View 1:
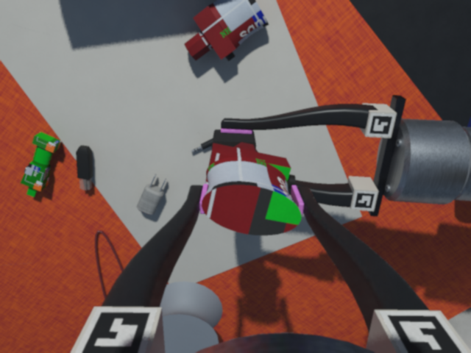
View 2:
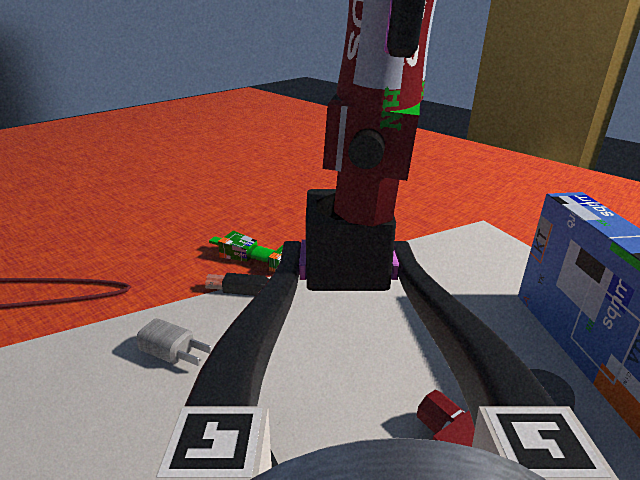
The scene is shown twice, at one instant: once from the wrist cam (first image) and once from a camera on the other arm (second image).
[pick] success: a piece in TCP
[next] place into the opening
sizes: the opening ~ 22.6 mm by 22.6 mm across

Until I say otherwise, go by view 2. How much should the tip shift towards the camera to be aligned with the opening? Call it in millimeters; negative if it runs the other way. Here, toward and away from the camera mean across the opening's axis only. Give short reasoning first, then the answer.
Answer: View 2: tip at (364, 212), opening at (348, 205)
View 1: tip at (244, 156), opening at (233, 162)
Let g be the gap along the axis, d the offset away from view 2's camera, and s the offset to the right in view 2
s ≈ 5.4 mm
In view 2 it looks -2.0 mm out along the axis: 0.91 g + 0.42 d - 0.01 s = -2.0
In view 1 it looks 7.0 mm across the axis (right is positive): -0.99 d + 0.1 s = 7.0
Solving: g = 0.9 mm, d = -6.5 mm
Answer: -6.5

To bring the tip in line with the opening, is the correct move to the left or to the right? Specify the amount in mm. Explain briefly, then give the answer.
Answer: Tip at (364, 212), opening at (348, 205)
Gap along the axis ≈ 0.8 mm
Pushed straight in, it lands at (364, 214)
Its miss has a component of 15.7 px to the right
Scale that way ≈ 2.91 px/mm
Offset = 15.7 / 2.91 = 5.4 mm
Answer: left, 5.4 mm

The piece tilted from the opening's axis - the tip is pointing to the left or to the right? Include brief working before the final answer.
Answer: Tip at (364, 212)
30 mm back along its center line: (375, 124)
If it were straight, that would be at (368, 123)
The difference has a component of 7.2 px to the right
At about 3.29 px/mm, that's 7.2 / 3.29 = 2.2 mm
Its tail end leans asin(2.2 / 30) = 4° that way, so its tip points to the left
Answer: left
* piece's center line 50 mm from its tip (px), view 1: (248, 186)
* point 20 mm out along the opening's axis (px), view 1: (233, 175)
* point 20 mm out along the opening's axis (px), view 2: (350, 150)
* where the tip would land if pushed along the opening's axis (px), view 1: (244, 156)

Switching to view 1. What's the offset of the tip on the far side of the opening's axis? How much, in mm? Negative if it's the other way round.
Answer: -4.4

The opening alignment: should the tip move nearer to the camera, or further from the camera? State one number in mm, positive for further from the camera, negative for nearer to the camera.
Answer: 4.4

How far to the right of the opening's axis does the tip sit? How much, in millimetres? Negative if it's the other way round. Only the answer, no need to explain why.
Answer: 7.2

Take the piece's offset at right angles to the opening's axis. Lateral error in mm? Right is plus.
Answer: 7.2 mm

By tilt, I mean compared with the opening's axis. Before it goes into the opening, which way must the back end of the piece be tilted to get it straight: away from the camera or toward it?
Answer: The back end must be tilted 4° away from the camera.
